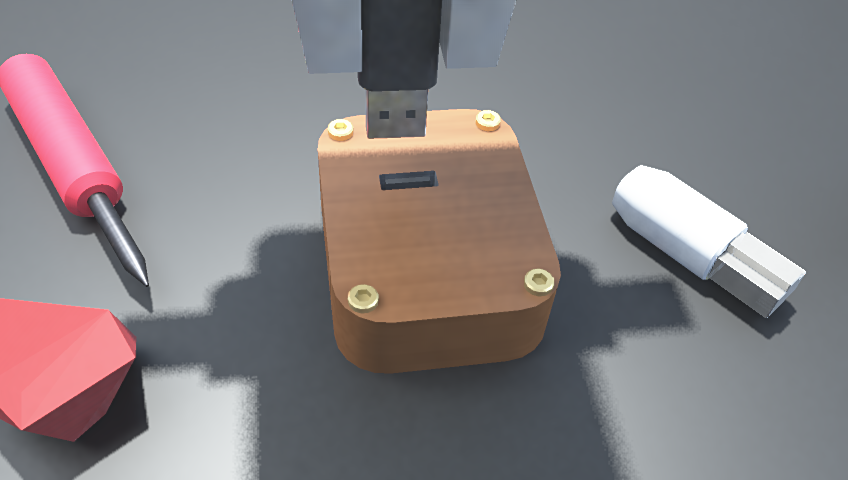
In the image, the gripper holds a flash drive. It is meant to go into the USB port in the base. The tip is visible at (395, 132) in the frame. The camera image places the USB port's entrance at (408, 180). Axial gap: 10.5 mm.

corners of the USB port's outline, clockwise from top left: (378, 174), (435, 170), (439, 186), (381, 190)
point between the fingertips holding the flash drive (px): (399, 43)
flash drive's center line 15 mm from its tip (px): (397, 67)
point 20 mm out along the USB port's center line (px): (412, 107)
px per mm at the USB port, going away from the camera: 3.3
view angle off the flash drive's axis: 57 degrees
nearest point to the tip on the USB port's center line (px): (410, 143)
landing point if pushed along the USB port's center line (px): (394, 169)
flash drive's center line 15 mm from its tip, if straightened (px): (397, 73)
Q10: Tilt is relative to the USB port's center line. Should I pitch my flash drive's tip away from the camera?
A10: Yes.
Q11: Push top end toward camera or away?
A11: toward
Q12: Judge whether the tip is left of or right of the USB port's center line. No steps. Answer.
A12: left
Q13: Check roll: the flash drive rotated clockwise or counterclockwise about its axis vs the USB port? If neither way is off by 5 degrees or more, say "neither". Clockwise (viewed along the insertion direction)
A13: neither
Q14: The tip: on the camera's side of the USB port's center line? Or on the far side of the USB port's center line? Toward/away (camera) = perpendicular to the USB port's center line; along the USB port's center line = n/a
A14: far side
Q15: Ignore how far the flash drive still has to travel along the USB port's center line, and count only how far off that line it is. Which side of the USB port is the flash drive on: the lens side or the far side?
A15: the far side
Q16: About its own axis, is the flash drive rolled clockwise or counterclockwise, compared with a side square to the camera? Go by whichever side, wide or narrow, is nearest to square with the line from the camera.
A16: counterclockwise
